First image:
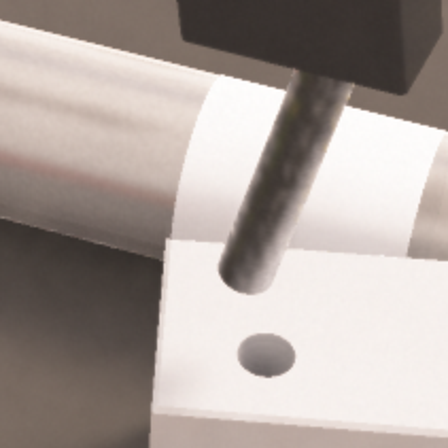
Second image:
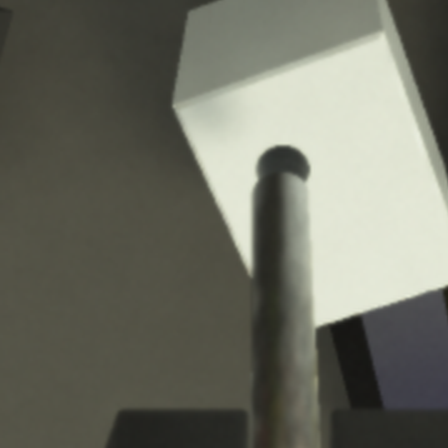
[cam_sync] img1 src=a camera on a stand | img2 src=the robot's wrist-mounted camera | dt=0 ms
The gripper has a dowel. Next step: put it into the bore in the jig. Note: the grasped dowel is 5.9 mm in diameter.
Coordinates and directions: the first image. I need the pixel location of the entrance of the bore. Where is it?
[266, 355]
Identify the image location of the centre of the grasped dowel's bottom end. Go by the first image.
[244, 274]
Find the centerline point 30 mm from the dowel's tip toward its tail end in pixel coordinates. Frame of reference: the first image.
[319, 88]
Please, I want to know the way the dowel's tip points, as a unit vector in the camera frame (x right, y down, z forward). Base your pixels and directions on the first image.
[-0.18, 0.67, 0.72]
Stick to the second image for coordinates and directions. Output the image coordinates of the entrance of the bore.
[282, 169]
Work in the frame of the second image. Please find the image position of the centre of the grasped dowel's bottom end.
[280, 191]
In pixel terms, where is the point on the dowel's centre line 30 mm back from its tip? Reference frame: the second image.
[284, 409]
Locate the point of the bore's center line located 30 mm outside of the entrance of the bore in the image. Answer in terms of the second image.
[283, 313]
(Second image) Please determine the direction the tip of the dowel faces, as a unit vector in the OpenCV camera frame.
[-0.02, -0.67, 0.74]
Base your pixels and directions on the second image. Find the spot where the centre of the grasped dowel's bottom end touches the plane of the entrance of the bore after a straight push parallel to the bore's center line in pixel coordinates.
[280, 145]
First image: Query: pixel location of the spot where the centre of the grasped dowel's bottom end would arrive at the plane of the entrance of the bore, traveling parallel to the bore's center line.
[238, 347]
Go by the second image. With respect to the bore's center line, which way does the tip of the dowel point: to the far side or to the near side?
Near side
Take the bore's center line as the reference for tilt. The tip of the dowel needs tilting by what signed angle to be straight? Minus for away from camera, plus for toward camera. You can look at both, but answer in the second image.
-12°
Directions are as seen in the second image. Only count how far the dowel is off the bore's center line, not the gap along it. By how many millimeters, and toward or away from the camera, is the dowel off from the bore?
3.0 mm toward the camera.
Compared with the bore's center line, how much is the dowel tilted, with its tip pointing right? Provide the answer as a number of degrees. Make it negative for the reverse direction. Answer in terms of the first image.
-11
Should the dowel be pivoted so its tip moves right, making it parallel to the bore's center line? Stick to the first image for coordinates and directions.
Yes
